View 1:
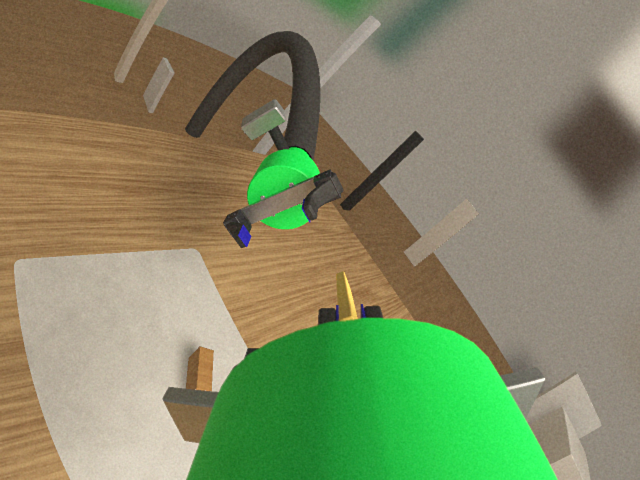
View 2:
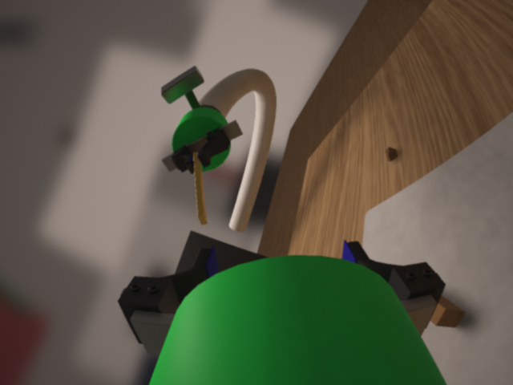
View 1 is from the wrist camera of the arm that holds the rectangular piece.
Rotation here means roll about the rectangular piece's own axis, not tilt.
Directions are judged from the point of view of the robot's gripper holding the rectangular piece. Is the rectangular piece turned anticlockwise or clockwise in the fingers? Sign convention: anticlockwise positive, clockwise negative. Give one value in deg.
17.8
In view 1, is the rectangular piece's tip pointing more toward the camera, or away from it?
away
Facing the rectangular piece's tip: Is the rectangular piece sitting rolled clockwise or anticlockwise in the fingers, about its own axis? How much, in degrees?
clockwise, 17.8 degrees
